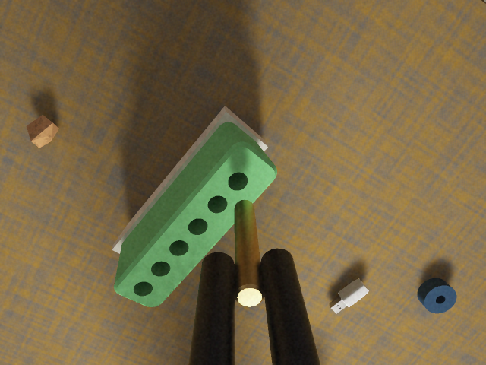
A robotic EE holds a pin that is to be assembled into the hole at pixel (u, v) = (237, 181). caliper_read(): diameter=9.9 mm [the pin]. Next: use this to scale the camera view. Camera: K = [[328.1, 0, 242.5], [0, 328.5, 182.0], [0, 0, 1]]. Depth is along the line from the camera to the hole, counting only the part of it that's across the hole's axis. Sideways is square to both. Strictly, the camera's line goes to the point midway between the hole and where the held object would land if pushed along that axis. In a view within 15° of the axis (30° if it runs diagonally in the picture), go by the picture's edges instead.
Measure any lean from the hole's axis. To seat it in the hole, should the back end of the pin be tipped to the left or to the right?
right
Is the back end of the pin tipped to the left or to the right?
left
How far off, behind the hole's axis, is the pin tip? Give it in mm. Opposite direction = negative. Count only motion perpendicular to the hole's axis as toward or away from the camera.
8.4
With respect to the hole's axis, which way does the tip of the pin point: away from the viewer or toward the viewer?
Away
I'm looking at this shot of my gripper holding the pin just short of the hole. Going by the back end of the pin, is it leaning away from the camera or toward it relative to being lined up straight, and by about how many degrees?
Toward the camera, 4.3°
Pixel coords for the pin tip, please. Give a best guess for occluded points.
(244, 207)
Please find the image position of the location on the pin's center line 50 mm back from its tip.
(248, 277)
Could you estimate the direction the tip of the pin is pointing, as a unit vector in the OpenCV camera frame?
[-0.03, -0.43, 0.90]
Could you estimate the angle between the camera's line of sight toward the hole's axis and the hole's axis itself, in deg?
27.6 degrees
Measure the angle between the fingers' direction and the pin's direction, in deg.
0.0 degrees
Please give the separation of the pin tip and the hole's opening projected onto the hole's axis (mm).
12.1 mm
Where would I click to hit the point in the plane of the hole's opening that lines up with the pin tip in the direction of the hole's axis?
(239, 196)
